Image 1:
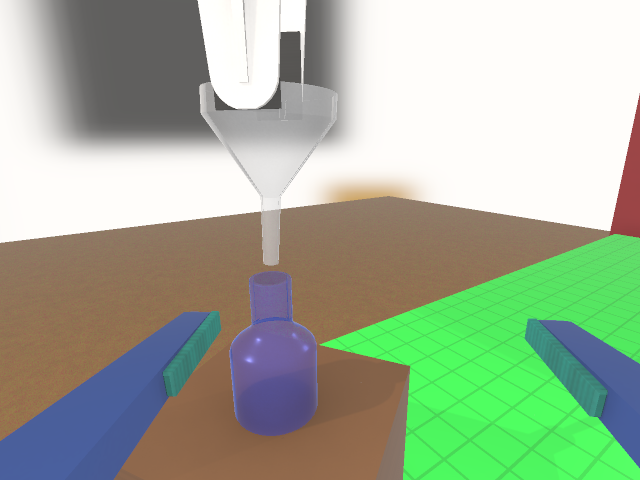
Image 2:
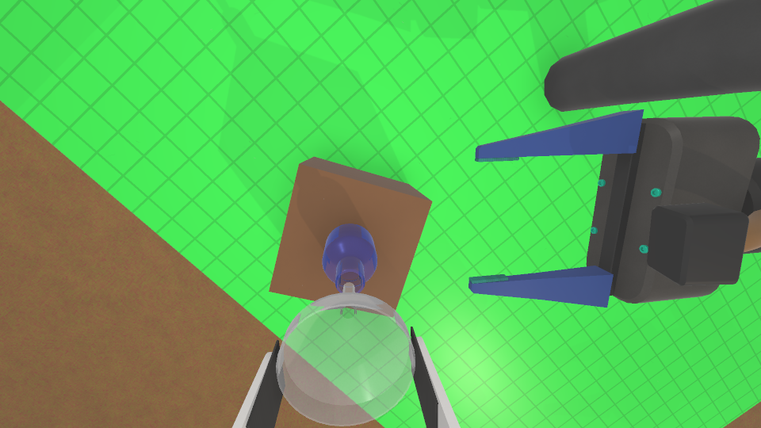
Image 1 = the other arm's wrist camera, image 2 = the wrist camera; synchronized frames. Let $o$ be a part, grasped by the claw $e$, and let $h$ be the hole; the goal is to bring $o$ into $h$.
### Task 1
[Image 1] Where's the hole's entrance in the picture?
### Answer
(270, 278)

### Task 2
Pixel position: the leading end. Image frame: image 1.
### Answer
(270, 262)

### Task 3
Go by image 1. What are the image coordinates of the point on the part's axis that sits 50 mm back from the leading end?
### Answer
(270, 153)

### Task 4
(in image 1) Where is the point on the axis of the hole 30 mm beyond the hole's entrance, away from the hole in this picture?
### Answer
(266, 216)

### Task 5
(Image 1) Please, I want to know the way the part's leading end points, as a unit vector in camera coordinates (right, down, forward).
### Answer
[-0.03, 0.96, 0.26]

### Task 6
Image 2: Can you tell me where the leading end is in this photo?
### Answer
(348, 287)

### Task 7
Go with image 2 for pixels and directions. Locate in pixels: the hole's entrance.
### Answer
(350, 283)

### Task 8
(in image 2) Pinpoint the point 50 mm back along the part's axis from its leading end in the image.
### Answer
(348, 332)

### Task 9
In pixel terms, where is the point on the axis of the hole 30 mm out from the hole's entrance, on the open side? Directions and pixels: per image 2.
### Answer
(350, 306)

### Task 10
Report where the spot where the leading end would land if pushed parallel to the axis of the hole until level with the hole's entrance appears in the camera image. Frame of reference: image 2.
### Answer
(348, 282)

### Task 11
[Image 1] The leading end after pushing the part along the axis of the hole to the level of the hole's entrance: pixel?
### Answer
(271, 277)

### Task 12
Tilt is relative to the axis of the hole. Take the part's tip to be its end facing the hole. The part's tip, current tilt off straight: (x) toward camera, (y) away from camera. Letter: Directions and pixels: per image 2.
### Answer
y

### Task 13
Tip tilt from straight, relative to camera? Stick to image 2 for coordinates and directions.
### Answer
3° away from the camera.

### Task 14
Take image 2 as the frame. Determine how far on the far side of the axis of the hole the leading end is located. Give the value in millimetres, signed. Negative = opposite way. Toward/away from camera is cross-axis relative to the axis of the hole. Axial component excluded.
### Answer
-0.5
